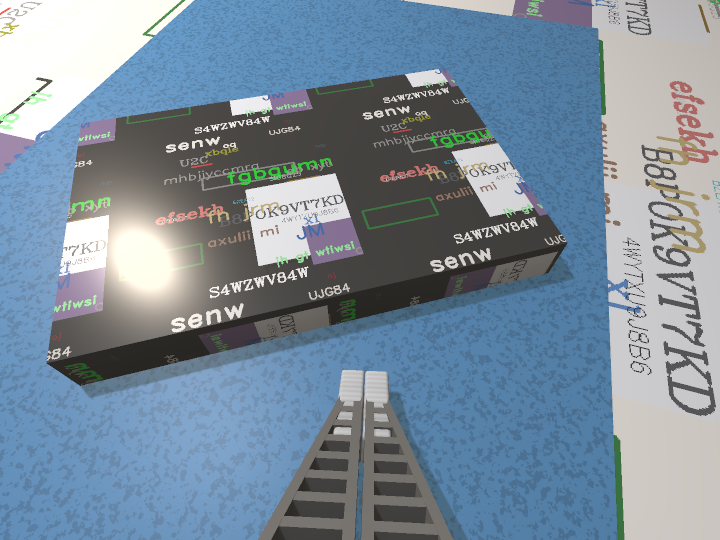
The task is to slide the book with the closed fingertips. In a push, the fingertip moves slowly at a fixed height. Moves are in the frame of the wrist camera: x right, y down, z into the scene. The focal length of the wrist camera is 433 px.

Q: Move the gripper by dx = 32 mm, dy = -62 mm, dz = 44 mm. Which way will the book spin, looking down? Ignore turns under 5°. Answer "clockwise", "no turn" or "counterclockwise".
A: counterclockwise

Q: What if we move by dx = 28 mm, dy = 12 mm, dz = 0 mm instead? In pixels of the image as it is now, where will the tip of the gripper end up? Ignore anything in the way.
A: (437, 413)

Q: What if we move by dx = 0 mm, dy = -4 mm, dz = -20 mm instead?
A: (365, 384)
